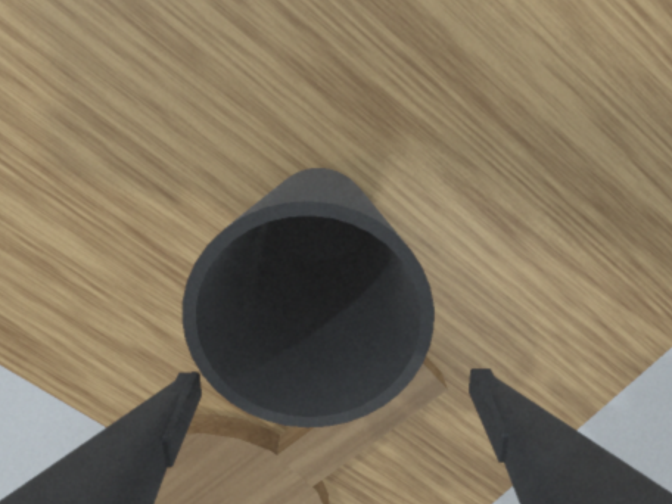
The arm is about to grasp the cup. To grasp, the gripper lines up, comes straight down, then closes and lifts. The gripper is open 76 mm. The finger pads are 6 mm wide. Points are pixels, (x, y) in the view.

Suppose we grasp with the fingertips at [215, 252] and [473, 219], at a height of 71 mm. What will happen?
A finger hits the cup on the way in.
